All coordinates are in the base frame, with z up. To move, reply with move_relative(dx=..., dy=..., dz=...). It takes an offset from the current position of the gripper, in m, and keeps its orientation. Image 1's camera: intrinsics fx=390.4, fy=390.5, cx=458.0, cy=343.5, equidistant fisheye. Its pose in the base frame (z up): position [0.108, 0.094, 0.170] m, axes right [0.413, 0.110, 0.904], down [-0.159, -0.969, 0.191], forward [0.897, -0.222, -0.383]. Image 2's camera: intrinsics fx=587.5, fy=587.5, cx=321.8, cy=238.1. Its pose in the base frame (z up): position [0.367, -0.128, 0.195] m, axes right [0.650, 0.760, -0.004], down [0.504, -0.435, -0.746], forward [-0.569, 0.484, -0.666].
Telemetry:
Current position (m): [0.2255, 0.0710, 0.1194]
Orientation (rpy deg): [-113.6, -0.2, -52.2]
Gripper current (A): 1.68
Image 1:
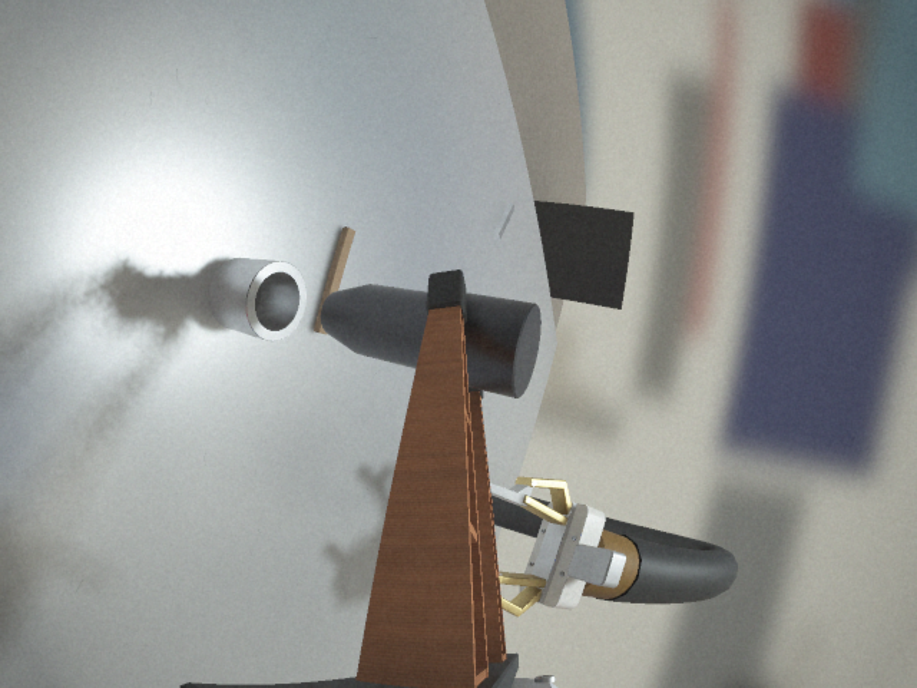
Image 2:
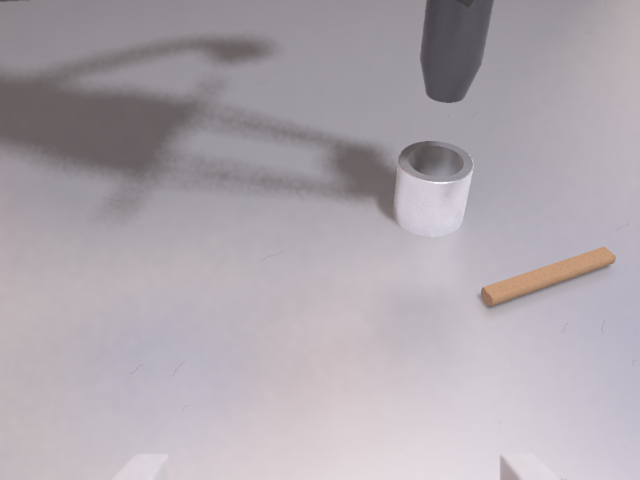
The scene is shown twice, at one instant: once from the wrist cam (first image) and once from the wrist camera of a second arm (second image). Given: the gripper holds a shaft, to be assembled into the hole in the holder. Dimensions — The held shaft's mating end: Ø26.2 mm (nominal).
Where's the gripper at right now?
[0.2255, 0.0710, 0.1194]

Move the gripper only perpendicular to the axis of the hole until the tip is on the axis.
move_relative(dx=0.0001, dy=0.0001, dz=0.0000)

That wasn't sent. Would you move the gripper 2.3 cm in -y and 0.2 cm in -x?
move_relative(dx=-0.0020, dy=-0.0230, dz=0.0000)
